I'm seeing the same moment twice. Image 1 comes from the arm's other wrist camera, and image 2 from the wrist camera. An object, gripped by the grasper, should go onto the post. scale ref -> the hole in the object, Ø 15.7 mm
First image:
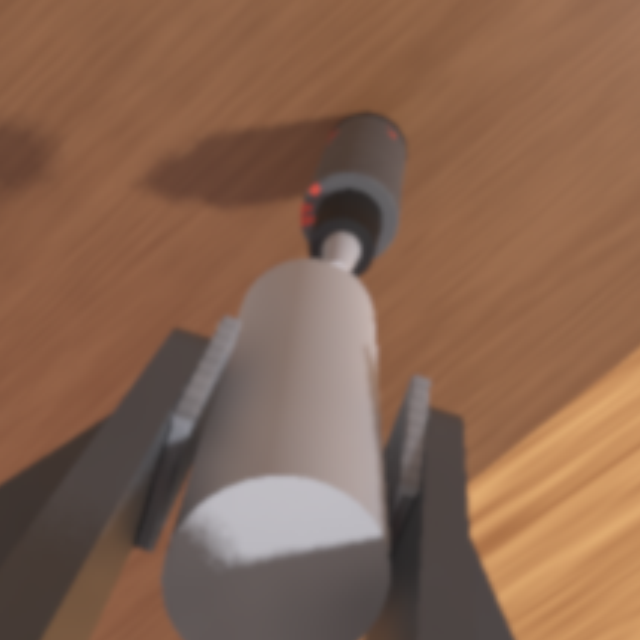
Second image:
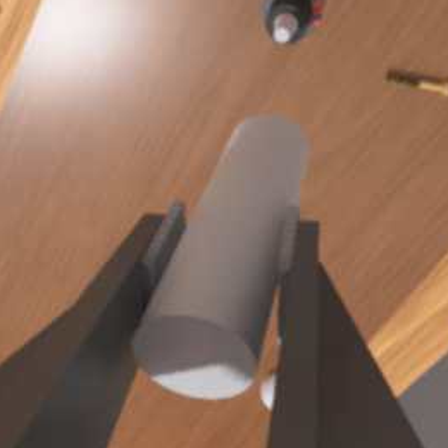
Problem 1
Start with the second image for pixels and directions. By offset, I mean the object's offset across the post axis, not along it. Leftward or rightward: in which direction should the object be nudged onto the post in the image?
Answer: Leftward

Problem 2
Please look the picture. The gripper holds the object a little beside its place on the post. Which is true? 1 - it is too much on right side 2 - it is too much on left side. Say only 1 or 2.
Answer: 1

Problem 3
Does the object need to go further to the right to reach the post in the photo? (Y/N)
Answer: N

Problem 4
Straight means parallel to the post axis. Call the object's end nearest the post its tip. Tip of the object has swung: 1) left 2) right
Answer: 2

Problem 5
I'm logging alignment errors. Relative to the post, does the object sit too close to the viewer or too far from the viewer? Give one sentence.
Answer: It sits too far from the viewer.

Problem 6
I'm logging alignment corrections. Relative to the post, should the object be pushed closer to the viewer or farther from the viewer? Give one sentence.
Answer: It should be pushed closer to the viewer.

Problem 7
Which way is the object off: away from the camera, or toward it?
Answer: away

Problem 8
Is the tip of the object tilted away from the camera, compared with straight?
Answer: No

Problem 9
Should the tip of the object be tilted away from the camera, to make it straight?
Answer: Yes
